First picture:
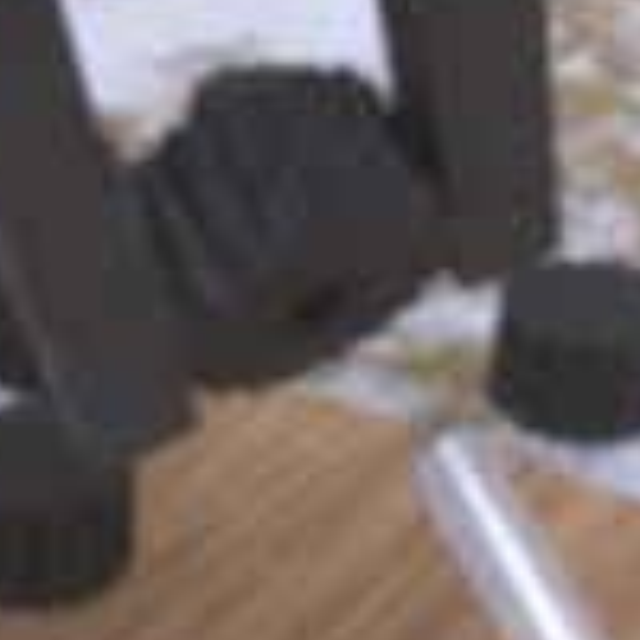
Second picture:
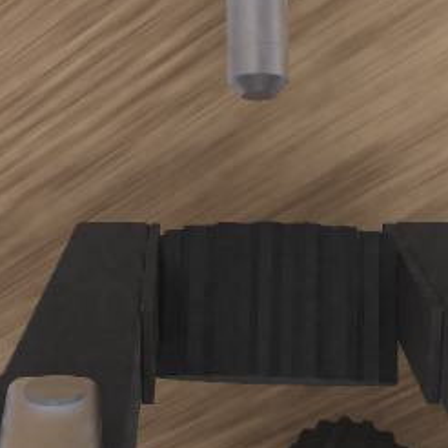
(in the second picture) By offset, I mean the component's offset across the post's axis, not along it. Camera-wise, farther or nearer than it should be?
Farther
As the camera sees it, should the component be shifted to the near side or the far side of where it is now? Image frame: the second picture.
the near side
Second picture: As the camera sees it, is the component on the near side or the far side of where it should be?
the far side
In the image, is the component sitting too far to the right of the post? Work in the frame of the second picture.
Yes
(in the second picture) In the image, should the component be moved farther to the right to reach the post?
No
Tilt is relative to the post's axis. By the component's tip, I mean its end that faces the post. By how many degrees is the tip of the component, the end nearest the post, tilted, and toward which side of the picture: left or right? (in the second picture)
2.0° to the right
